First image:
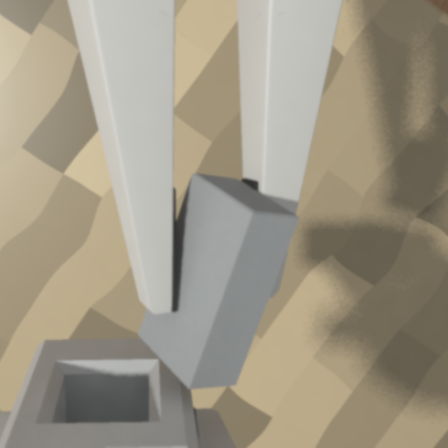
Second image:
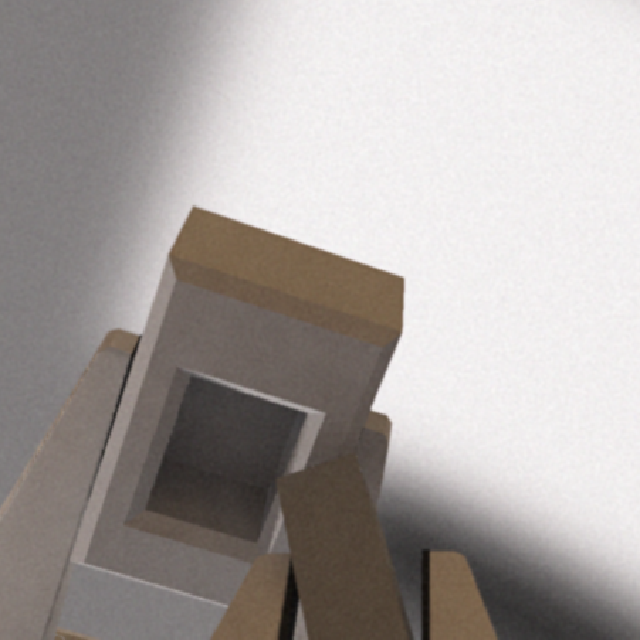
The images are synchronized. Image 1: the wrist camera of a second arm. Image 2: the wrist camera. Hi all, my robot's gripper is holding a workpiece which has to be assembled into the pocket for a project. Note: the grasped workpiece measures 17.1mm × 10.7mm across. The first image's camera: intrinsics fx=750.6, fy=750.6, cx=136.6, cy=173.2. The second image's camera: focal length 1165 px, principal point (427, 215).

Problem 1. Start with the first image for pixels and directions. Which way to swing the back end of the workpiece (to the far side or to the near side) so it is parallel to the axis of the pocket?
far side
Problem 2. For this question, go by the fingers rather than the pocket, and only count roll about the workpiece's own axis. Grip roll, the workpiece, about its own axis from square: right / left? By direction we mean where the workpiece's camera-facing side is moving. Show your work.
Across its tip, its midline runs from (161, 362) to (207, 359)
Square in the fingers, that would run from (159, 358) to (210, 362)
So it's rolled about 11° right
Answer: right
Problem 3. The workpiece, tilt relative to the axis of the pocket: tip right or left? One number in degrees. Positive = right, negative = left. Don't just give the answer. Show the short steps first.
Tip at (185, 360)
30 mm back along its center line: (238, 210)
If it were straight, that would be at (183, 198)
The difference has a component of 53.7 px right
At about 5.74 px/mm, that's 53.7 / 5.74 = 9.4 mm
Its back end leans asin(9.4 / 30) = 18° that way, so its tip points left
Answer: -18
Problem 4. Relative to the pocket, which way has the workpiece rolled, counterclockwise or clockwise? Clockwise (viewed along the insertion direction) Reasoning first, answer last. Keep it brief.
Across its tip, its midline runs from (161, 362) to (207, 359)
Matched to the pocket, that would run from (156, 352) to (213, 369)
So it's rolled about 34° counterclockwise
Answer: counterclockwise
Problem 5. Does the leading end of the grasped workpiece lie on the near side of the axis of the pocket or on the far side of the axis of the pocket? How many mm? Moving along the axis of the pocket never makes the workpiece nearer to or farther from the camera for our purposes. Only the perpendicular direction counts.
far side, 2.5 mm
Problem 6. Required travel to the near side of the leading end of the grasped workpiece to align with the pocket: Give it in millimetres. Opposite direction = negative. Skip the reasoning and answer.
+2.5
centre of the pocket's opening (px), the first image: (103, 388)
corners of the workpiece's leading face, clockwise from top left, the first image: (137, 336), (182, 335), (235, 386), (188, 390)
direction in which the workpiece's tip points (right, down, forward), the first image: [-0.29, 0.92, 0.25]
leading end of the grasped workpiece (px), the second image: (330, 504)
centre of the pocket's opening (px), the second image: (222, 470)
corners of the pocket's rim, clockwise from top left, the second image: (187, 383), (306, 421), (255, 552), (141, 518)
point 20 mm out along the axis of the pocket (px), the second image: (195, 567)
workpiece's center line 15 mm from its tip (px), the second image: (353, 596)
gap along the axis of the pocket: 3.8 mm
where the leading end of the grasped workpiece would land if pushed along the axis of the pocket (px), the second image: (333, 487)
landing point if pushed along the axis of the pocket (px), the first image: (185, 381)
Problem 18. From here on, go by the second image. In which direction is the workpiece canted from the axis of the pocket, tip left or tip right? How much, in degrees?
left, 17°
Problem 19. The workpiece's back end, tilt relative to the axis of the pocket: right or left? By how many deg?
right, 17°
